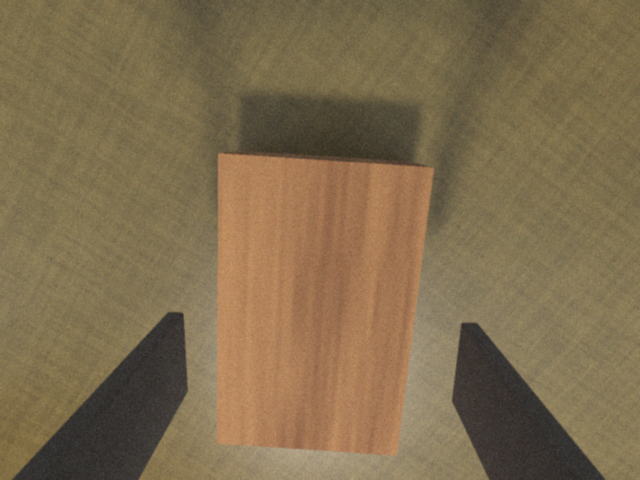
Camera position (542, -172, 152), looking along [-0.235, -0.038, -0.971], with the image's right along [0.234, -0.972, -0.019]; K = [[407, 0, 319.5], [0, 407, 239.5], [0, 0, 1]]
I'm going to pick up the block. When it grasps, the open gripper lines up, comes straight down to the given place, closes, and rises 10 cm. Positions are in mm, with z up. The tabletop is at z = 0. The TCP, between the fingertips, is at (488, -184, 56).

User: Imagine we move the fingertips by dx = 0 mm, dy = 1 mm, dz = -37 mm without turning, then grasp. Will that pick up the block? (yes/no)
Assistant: yes
